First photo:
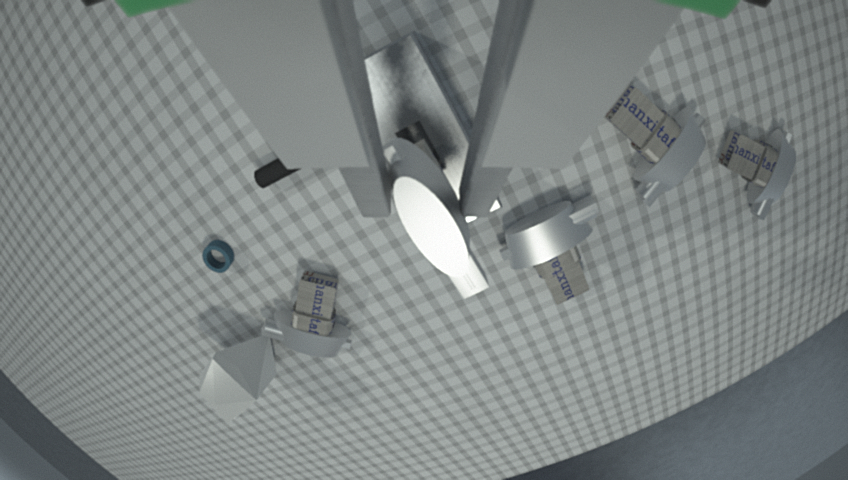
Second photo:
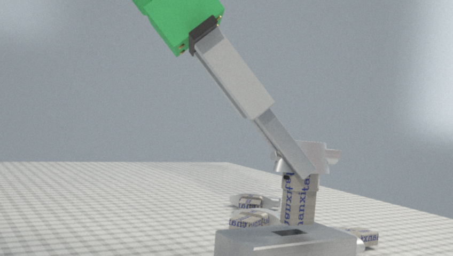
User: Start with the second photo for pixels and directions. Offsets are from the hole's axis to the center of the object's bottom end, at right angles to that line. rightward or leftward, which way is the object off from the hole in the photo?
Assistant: rightward

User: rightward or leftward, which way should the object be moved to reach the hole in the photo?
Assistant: leftward

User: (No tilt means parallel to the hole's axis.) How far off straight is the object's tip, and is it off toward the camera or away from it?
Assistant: 3°, toward the camera

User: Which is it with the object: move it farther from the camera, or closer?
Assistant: Move it closer to the camera, 4.1 mm.

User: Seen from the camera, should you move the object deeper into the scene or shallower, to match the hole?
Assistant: Shallower

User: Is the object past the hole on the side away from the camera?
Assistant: Yes
